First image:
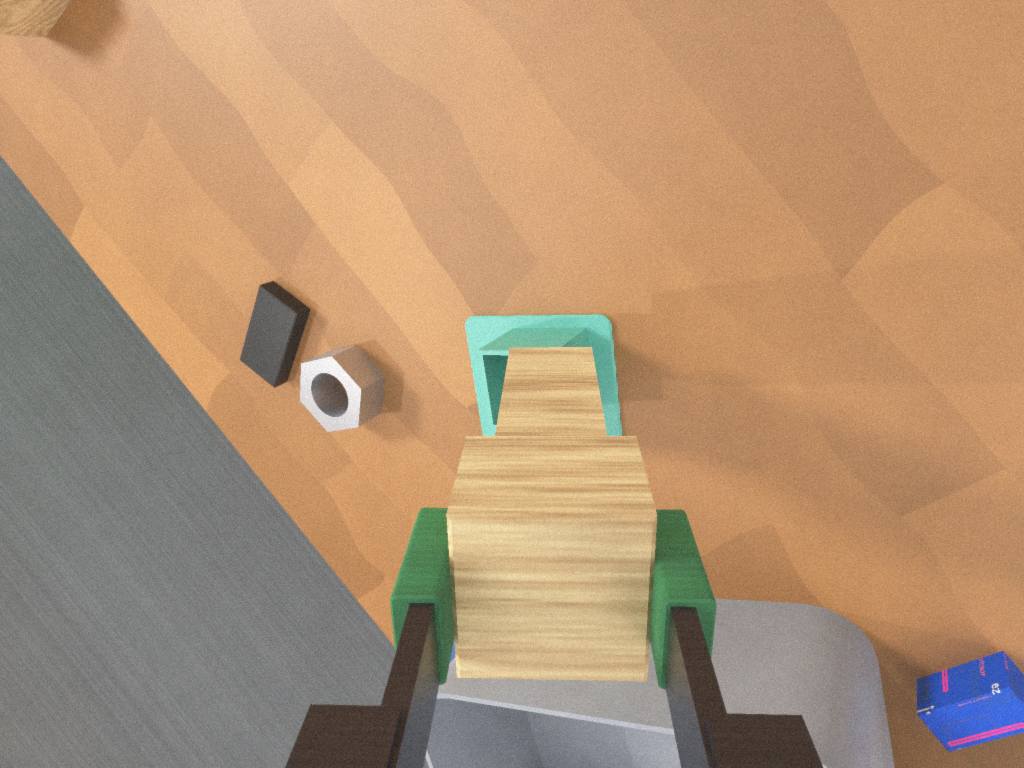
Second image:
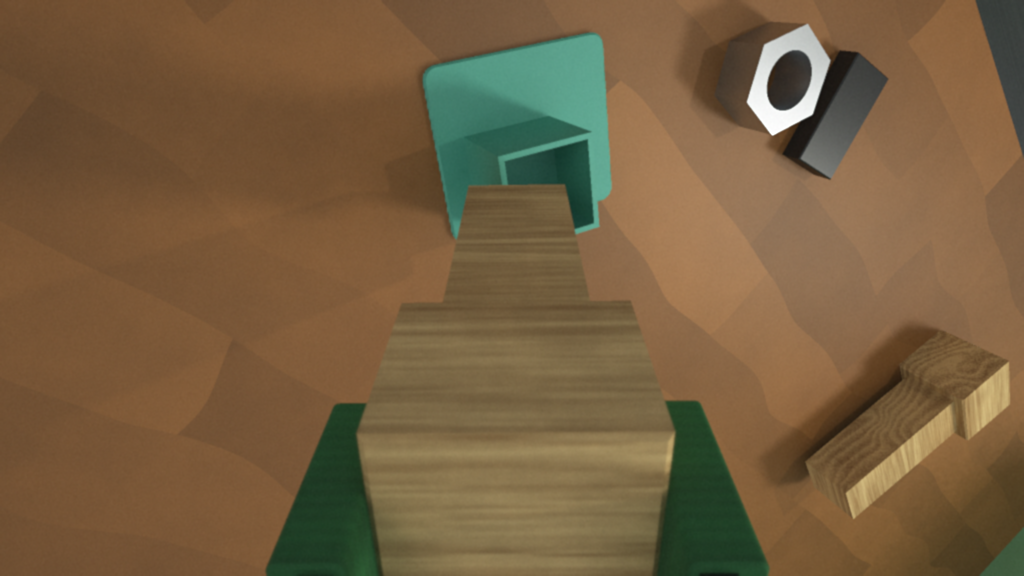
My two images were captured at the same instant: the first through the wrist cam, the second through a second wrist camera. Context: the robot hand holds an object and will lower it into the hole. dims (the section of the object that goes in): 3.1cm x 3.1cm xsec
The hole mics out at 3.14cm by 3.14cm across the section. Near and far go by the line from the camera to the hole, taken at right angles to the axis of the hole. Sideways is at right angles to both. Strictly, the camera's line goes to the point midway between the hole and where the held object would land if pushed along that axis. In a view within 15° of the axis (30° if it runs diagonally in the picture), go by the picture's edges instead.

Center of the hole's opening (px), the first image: (521, 392)
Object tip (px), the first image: (550, 385)
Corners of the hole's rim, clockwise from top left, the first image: (482, 354), (551, 356), (560, 429), (493, 425)
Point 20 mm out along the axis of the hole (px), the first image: (498, 410)
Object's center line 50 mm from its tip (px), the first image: (550, 441)
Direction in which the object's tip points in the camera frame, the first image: [0.05, -0.36, 0.93]
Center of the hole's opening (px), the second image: (551, 193)
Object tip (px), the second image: (517, 229)
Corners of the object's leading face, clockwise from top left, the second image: (468, 185), (564, 184), (562, 271), (472, 272)
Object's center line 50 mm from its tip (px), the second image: (517, 299)
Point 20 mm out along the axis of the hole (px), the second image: (580, 210)
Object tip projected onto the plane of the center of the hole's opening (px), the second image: (509, 223)
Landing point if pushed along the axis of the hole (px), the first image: (557, 379)
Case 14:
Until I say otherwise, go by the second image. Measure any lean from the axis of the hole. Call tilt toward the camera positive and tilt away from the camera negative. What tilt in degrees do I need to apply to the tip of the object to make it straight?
+19°
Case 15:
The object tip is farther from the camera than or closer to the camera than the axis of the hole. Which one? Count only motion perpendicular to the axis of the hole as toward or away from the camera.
Closer
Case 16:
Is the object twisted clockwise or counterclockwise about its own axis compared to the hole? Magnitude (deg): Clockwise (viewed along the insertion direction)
Clockwise, 7°
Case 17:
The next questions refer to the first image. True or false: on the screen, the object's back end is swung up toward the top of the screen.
False
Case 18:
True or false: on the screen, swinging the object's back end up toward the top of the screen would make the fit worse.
False
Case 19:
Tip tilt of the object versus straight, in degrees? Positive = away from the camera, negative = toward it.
+19°
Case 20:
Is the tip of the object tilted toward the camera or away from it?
away
